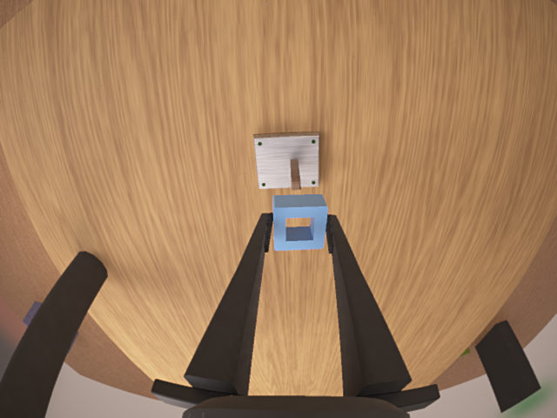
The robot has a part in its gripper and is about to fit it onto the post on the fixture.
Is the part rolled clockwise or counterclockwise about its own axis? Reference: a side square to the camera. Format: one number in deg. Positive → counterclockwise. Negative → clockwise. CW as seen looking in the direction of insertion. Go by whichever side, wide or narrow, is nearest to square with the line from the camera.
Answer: -10
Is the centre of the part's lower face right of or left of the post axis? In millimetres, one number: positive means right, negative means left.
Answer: -0.7
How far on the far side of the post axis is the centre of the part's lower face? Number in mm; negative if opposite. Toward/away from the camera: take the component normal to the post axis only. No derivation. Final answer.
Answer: -0.4
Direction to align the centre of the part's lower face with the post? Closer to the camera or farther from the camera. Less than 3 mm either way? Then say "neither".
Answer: neither
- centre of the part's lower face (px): [297, 215]
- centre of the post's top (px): [296, 186]
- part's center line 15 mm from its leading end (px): [300, 229]
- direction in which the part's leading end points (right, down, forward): [-0.06, -0.53, 0.85]
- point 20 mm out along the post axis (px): [297, 198]
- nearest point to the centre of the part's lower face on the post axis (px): [298, 216]
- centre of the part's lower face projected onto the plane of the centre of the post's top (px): [295, 186]
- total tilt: 3°
